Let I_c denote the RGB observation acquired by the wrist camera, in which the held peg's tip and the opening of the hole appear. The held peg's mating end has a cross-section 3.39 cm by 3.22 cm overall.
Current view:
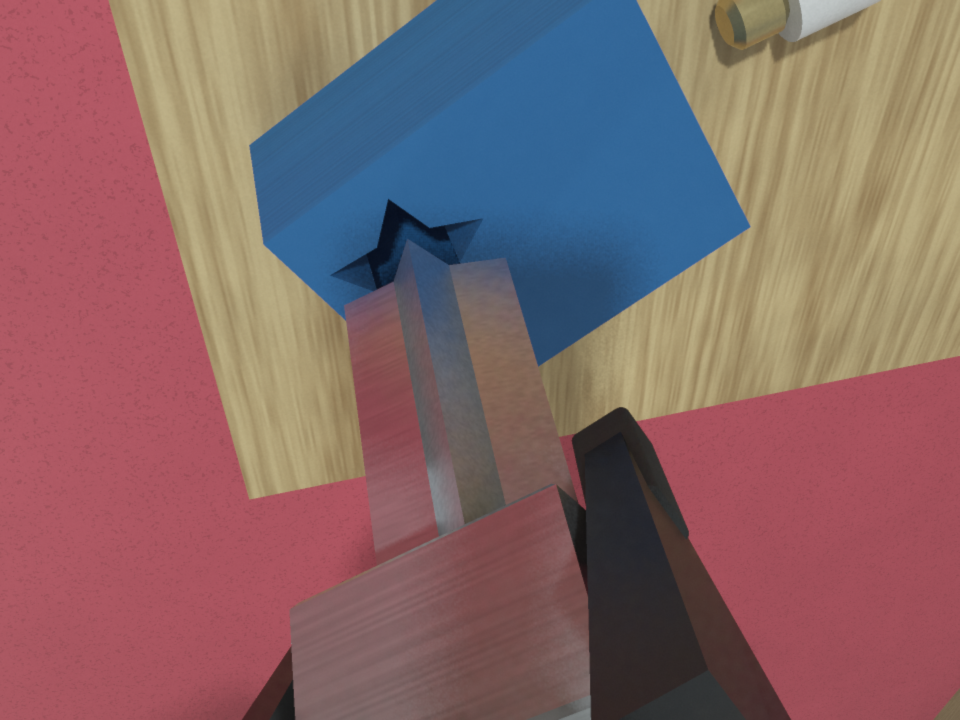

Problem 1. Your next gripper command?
Swing the held peg's tail end 5.8° to the right and 7.6° toward the viewer, pivoting on its tip. Move the held peg 0.0011 m to the left. Then slide it straight in.
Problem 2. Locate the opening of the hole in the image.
(414,266)
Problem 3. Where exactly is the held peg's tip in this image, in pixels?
(430,296)
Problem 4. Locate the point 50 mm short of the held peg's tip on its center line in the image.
(474,503)
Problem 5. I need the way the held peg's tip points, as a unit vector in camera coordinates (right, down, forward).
[-0.19, -0.75, 0.63]
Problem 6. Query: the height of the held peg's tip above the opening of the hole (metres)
0.0114 m
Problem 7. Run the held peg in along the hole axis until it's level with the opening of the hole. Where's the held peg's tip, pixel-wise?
(419,264)
